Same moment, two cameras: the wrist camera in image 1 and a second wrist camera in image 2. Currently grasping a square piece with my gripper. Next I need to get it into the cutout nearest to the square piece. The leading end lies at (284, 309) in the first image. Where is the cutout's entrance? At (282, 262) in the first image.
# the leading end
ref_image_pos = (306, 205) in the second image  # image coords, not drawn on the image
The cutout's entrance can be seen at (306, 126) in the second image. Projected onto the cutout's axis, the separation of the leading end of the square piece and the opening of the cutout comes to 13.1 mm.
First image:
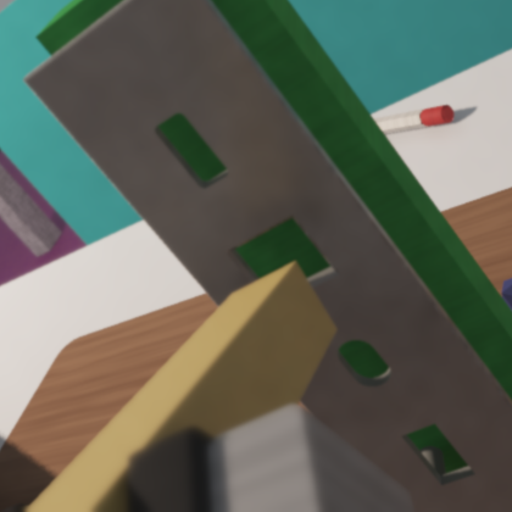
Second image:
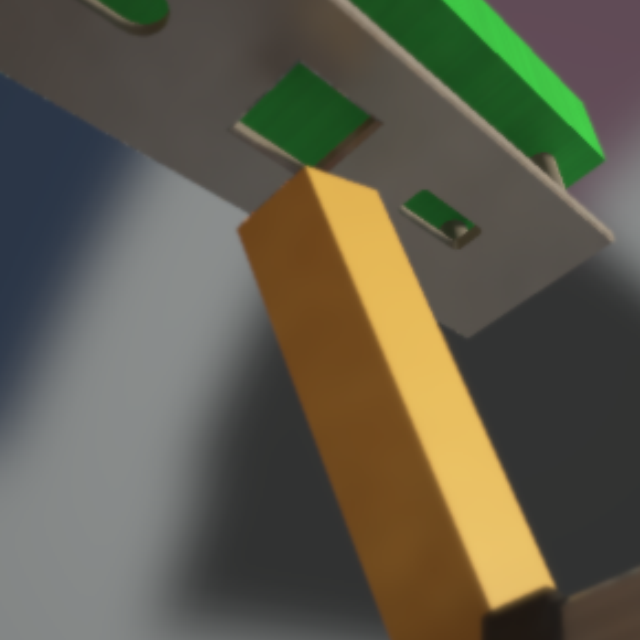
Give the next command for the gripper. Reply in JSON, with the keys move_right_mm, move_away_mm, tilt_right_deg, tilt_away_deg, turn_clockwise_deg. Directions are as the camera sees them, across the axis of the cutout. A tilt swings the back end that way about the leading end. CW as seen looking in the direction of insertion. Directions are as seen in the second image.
{"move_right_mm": 0.7, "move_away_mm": -0.6, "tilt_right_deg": -15, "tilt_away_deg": -14, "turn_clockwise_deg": 0}

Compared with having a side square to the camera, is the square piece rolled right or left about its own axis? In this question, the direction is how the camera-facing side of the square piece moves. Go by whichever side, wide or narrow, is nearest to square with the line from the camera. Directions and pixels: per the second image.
left
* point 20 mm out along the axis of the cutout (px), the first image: (276, 341)
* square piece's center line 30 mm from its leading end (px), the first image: (221, 395)
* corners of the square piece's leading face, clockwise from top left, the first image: (238, 294), (295, 265), (332, 325), (273, 352)
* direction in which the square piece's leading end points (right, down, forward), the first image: [0.41, -0.20, 0.89]
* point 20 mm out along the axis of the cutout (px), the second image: (316, 244)
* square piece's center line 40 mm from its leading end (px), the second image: (443, 535)
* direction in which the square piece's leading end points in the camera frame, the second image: [-0.40, -0.86, 0.31]
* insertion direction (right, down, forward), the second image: [-0.18, -0.79, 0.58]
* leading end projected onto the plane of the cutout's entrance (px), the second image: (300, 131)
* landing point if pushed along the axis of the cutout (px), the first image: (287, 260)
